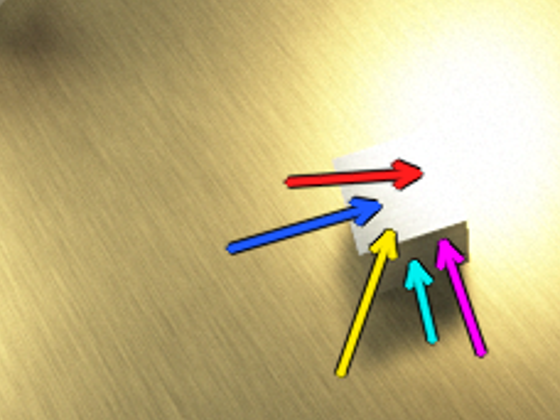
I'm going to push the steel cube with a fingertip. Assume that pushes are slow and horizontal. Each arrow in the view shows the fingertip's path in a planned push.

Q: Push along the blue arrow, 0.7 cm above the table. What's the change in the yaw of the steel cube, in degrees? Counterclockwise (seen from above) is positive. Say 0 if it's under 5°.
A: -37
